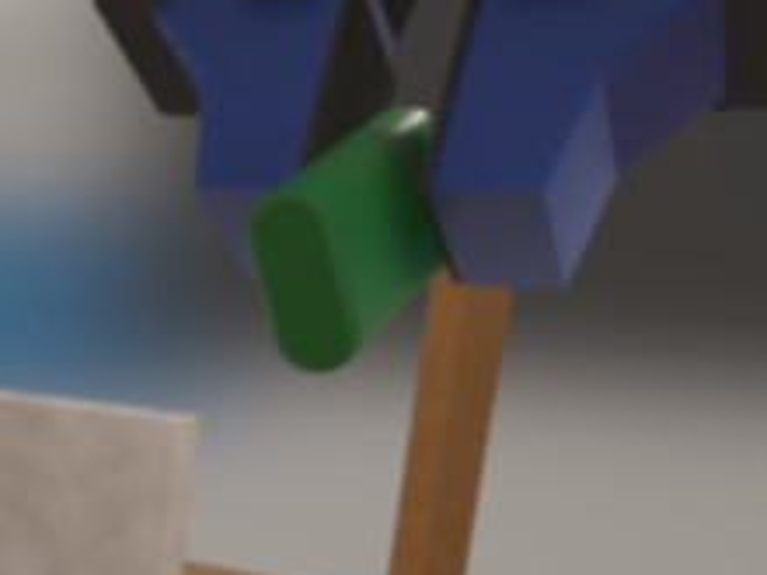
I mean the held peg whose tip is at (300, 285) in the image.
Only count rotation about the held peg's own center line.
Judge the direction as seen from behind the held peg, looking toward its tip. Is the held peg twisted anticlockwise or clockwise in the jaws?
Clockwise
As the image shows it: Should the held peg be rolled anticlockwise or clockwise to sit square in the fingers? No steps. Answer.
Clockwise
